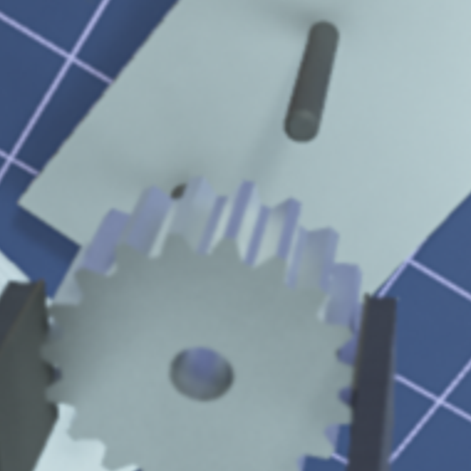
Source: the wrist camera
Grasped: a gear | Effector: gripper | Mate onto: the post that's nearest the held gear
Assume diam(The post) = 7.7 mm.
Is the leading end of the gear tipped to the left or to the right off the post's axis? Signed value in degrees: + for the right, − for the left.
1

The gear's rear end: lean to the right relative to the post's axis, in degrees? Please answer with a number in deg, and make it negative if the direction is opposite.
-1

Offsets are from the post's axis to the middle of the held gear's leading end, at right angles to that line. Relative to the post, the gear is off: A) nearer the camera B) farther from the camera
A

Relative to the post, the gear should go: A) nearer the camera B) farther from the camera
B

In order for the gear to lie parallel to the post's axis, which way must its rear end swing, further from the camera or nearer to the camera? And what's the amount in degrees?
0°

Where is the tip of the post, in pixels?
[300, 128]

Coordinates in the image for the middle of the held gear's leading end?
[222, 310]

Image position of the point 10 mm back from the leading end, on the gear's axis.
[211, 344]

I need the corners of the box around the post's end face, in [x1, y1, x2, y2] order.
[288, 117, 313, 140]

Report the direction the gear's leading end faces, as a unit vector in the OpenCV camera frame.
[-0.04, -0.47, 0.88]

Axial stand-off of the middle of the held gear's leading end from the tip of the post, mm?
86 mm

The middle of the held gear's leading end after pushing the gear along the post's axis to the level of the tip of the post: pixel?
[284, 98]

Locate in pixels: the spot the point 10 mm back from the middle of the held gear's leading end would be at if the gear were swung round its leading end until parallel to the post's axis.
[211, 344]

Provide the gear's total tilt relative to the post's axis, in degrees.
1
